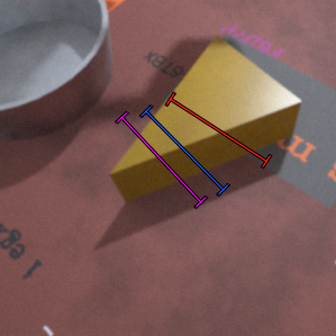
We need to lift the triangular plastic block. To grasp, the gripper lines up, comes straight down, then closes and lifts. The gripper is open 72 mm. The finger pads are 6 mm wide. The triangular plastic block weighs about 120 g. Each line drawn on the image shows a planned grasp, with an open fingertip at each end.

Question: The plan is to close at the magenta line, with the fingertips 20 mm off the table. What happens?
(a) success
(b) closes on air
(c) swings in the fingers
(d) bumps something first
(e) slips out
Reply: a
